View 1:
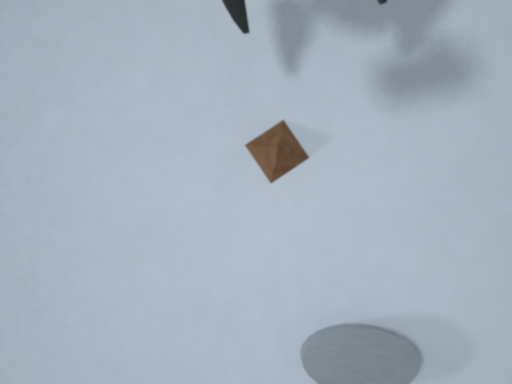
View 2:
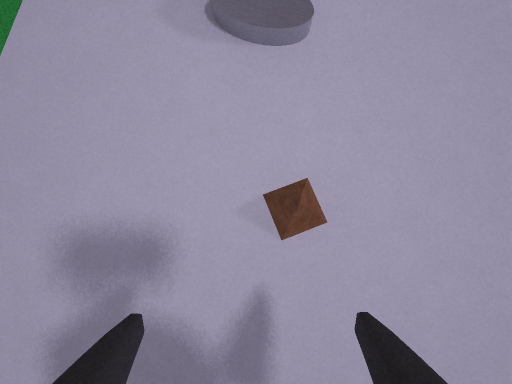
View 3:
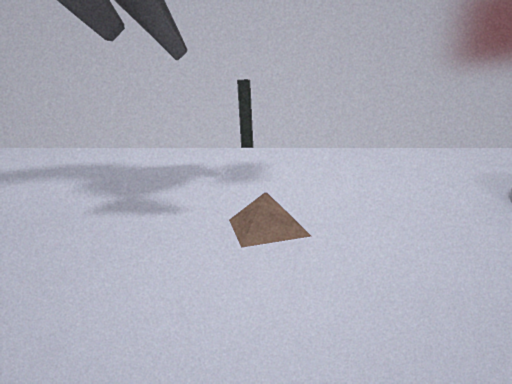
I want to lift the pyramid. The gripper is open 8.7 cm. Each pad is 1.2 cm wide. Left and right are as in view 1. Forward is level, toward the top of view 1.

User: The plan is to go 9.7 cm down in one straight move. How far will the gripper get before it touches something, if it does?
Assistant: All the way
